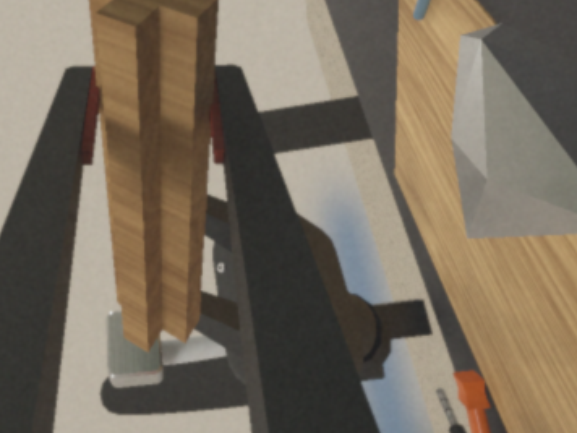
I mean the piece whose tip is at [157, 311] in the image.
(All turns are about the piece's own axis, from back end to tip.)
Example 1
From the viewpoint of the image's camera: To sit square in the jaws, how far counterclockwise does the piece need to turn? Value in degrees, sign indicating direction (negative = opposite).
32
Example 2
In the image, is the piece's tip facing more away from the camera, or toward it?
Away
